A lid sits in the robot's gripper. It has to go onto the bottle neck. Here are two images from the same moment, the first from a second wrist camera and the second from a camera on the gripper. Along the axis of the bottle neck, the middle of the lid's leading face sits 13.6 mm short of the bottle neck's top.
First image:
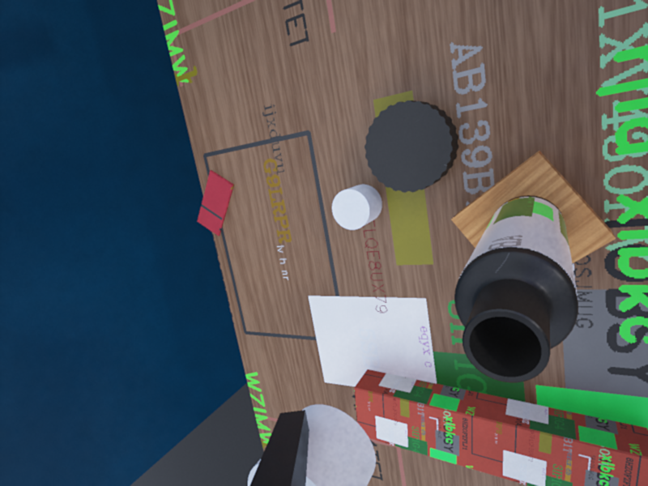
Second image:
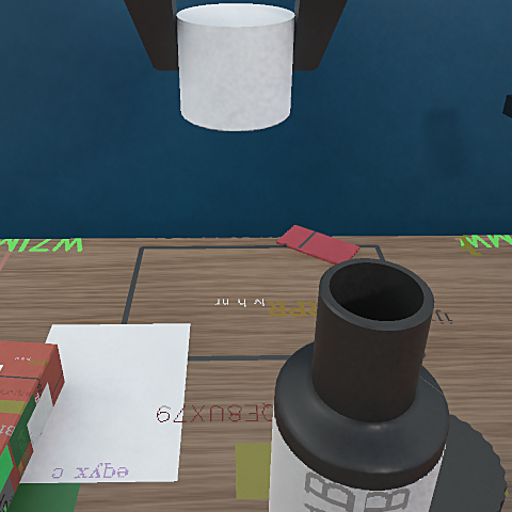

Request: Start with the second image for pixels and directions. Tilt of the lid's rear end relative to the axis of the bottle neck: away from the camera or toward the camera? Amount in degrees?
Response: 0°
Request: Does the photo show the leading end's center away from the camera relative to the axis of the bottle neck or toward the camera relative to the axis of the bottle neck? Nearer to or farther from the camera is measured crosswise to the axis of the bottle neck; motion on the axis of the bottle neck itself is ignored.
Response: Away
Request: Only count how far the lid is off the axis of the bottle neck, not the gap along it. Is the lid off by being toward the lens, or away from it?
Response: Away from the lens, 31.2 mm.
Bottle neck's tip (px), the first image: [503, 347]
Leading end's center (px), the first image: [333, 444]
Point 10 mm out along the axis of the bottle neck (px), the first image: [498, 375]
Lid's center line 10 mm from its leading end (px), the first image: [310, 479]
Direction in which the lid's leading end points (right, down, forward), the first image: [0.47, -0.26, 0.84]
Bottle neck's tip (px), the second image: [375, 289]
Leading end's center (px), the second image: [235, 111]
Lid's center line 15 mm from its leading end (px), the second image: [235, 26]
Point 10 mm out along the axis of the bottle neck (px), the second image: [384, 228]
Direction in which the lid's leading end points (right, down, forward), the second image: [0.00, 0.88, 0.47]
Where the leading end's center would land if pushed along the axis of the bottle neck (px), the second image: [235, 178]
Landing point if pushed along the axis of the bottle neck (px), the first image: [358, 406]
